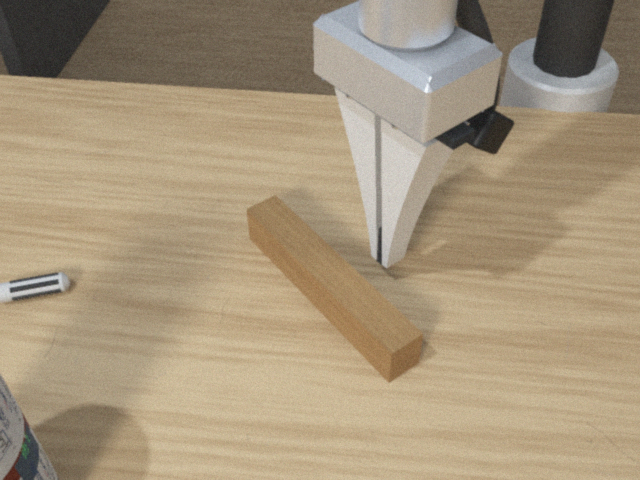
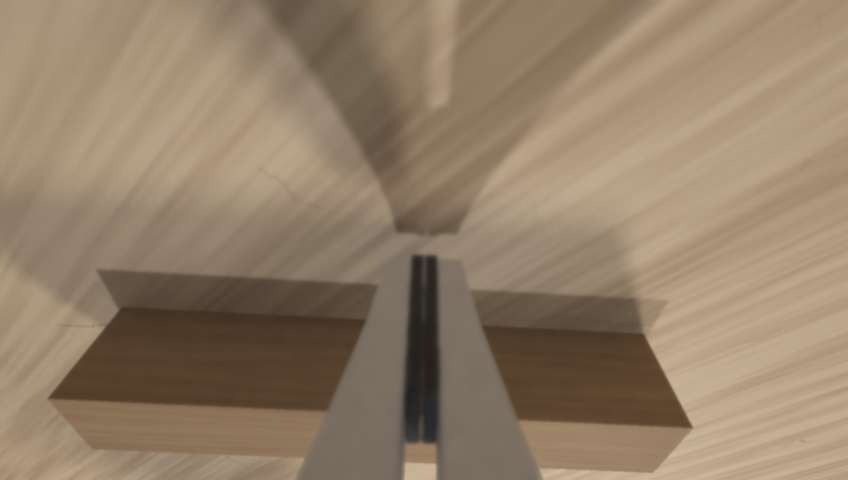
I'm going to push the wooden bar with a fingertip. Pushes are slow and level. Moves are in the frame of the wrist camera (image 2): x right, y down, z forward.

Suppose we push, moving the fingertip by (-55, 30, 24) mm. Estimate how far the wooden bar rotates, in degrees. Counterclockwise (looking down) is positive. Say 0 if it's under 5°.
14
